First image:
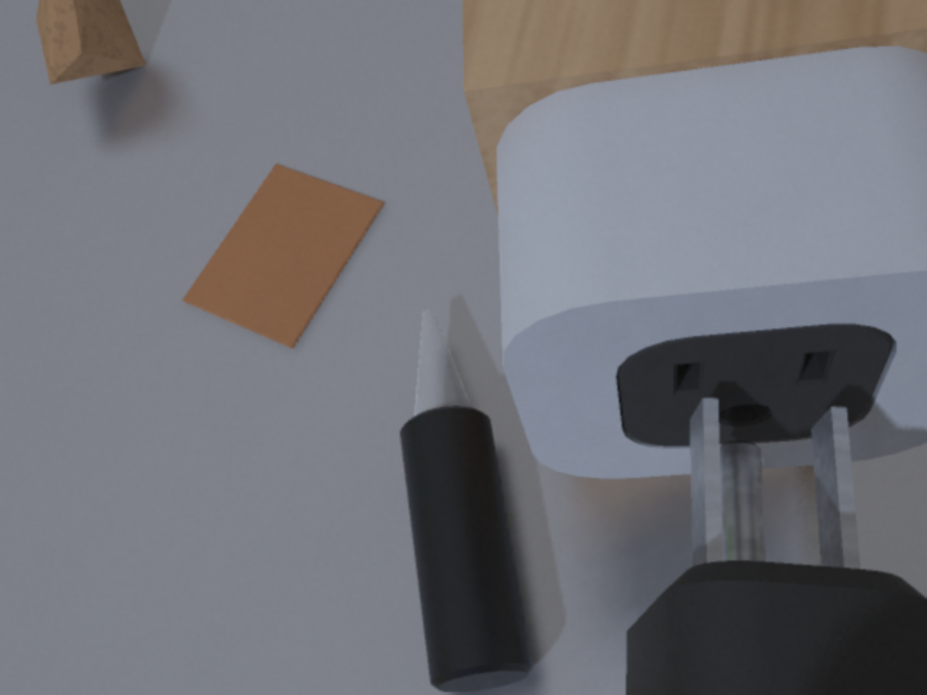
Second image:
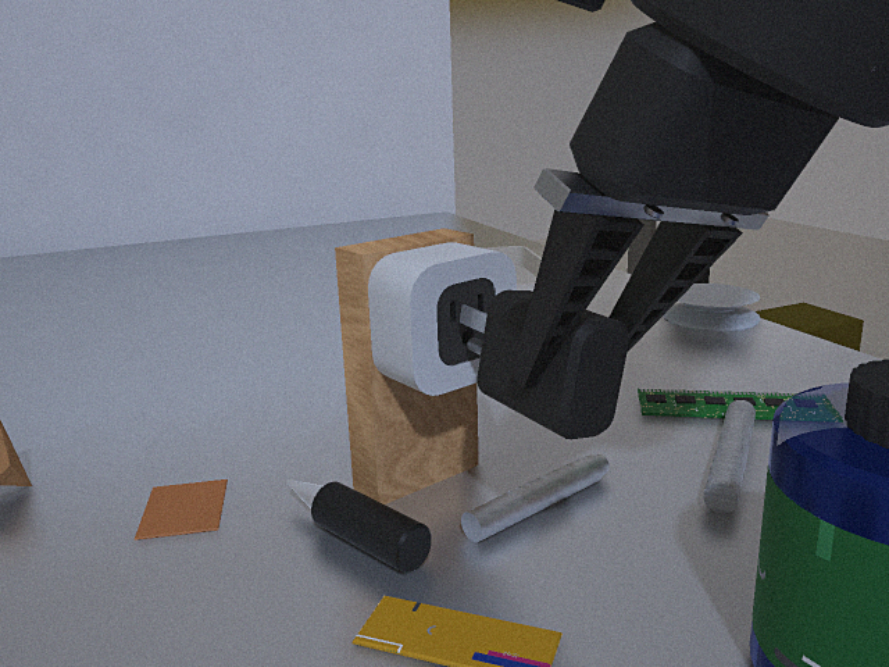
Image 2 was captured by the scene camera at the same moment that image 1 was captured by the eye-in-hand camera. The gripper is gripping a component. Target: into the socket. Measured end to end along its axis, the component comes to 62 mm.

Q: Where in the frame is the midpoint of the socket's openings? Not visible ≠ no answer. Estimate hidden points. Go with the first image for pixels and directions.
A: (748, 394)
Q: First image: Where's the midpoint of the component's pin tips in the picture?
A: (752, 428)
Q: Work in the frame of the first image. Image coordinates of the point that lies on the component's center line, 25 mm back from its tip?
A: (763, 669)
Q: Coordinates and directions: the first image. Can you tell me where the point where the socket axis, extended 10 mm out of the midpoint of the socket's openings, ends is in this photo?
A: (761, 482)
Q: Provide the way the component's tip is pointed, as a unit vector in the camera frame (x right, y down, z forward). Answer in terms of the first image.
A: [0.08, -0.91, 0.41]
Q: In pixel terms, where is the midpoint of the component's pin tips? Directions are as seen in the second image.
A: (474, 327)
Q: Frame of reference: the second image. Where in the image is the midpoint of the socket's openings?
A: (467, 321)
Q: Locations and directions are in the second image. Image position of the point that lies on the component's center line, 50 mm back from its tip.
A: (570, 370)
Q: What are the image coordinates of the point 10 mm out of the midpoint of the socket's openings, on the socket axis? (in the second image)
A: (486, 328)
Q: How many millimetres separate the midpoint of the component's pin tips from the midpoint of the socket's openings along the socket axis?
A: 3.4 mm
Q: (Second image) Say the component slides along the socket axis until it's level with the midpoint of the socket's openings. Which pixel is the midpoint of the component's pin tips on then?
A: (468, 325)
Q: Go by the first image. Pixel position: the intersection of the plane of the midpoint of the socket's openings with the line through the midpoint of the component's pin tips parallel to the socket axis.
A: (748, 399)
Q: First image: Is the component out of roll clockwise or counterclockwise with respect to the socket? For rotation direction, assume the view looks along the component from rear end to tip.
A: Clockwise
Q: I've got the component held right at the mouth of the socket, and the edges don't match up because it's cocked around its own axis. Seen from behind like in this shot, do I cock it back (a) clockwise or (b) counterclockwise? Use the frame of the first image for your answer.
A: b
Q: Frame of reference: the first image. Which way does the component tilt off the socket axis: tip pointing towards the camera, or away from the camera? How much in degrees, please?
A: Towards, 1°
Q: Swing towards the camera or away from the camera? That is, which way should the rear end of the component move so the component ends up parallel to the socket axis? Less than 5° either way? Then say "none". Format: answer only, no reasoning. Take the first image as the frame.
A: none
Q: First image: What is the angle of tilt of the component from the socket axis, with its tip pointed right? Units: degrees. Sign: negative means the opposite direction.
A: 5
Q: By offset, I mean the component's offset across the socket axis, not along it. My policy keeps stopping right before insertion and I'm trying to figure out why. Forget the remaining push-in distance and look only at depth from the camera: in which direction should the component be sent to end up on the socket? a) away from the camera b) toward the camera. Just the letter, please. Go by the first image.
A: b
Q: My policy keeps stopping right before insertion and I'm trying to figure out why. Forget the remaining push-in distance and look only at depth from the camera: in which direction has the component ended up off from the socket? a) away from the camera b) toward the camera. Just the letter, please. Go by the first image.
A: a
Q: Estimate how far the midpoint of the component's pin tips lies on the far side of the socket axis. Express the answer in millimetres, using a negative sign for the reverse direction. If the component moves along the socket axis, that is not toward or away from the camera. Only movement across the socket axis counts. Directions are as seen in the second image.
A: 0.7
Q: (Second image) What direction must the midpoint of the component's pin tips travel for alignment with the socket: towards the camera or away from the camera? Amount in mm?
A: Towards, 0.7 mm
